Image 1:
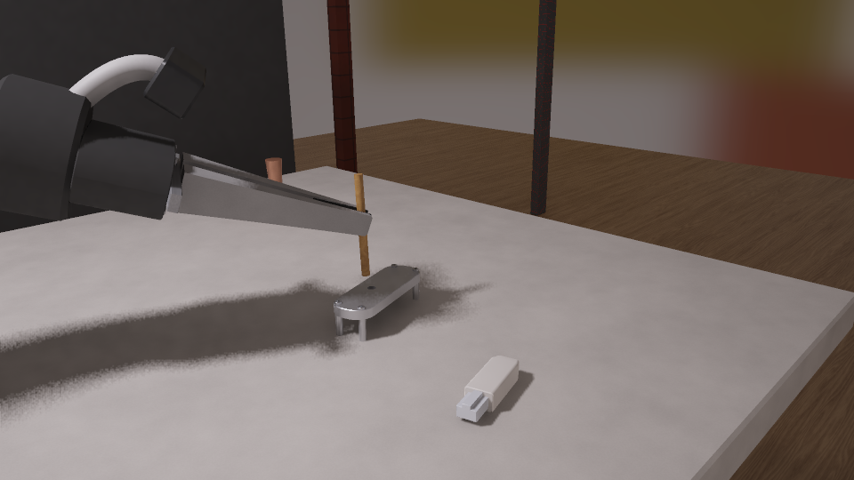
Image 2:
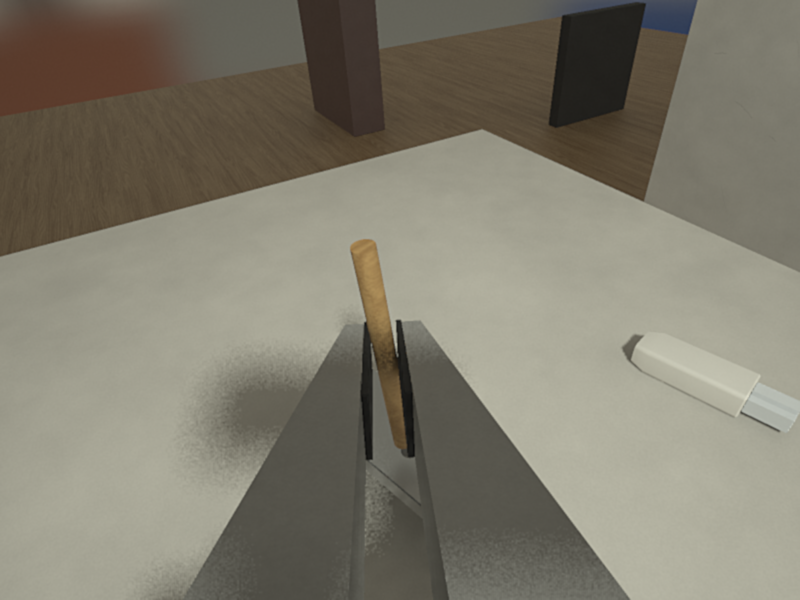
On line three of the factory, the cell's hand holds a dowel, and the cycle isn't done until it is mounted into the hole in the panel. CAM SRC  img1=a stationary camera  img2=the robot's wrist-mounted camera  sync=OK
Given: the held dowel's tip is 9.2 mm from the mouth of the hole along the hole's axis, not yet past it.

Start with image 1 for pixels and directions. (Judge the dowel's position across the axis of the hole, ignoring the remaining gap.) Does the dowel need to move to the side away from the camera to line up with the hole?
No

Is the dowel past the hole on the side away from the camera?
Yes

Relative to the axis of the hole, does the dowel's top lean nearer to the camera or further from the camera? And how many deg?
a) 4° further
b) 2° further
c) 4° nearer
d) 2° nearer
a

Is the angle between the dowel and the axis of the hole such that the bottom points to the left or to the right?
Right

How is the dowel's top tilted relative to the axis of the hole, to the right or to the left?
Left
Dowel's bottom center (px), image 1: [365, 275]
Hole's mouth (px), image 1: [371, 287]
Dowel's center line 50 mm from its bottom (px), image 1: [360, 203]
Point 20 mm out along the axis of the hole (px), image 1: [370, 260]
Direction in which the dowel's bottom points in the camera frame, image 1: [0.05, 0.96, 0.27]
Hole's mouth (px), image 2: [410, 450]
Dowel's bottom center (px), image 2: [403, 441]
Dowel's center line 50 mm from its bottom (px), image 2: [377, 316]
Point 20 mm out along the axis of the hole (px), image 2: [407, 408]
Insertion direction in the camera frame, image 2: [0.06, 0.79, 0.61]
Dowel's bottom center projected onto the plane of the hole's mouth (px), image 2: [404, 459]
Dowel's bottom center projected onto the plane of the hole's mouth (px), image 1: [366, 287]

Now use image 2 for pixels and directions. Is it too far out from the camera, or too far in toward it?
Too far in toward the camera, 3.1 mm.

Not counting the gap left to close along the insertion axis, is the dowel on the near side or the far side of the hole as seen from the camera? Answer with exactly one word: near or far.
near
